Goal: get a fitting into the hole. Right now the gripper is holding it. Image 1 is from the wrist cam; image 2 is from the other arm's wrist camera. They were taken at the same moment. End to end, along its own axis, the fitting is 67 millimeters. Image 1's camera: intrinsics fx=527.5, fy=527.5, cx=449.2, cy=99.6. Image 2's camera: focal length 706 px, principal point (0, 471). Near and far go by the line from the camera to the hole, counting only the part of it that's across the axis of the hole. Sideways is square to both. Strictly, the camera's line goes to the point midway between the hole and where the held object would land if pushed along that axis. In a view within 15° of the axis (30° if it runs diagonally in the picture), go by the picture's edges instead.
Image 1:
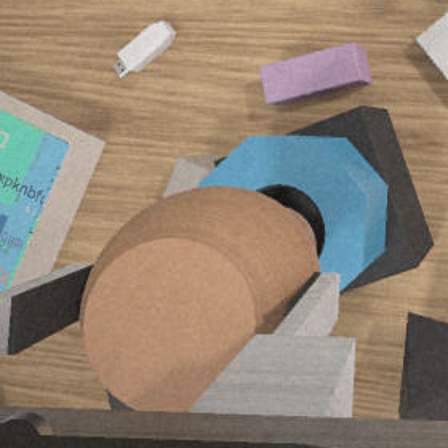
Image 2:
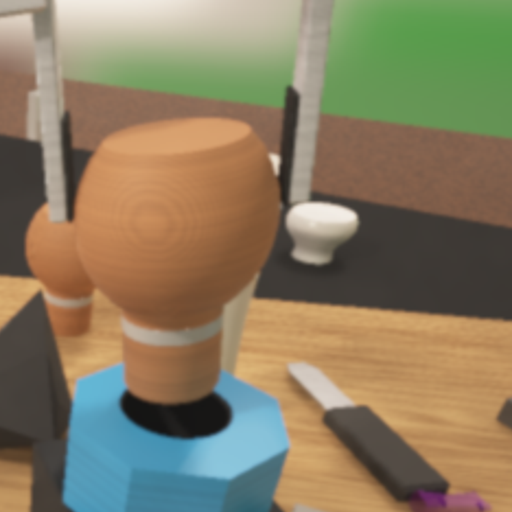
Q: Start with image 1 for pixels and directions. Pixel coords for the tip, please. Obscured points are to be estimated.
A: (274, 247)
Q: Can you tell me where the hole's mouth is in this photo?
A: (278, 233)
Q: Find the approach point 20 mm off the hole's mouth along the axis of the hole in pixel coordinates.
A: (248, 246)
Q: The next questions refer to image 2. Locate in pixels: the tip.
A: (171, 380)
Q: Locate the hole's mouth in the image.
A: (175, 407)
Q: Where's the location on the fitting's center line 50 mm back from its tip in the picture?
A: (173, 208)
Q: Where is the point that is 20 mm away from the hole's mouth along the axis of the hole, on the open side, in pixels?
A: (187, 346)
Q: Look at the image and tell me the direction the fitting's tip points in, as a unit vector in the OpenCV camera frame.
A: [0.13, 0.80, 0.59]
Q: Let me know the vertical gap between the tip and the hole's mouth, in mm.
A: 7.3 mm
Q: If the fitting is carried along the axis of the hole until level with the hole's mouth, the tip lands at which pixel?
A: (167, 401)
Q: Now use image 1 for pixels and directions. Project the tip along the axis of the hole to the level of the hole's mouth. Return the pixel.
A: (284, 242)
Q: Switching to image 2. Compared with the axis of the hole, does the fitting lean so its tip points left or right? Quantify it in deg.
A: Right, 8°
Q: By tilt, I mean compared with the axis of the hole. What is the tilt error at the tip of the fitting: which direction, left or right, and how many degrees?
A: Right, 8°
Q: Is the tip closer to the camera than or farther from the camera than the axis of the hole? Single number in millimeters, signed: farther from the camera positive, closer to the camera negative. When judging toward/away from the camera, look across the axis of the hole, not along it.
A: 2.7
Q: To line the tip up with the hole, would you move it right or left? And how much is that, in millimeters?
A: Right, 2.8 mm
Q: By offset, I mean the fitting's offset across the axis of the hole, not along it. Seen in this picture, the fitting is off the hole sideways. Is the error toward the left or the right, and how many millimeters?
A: Toward the left, 2.8 mm
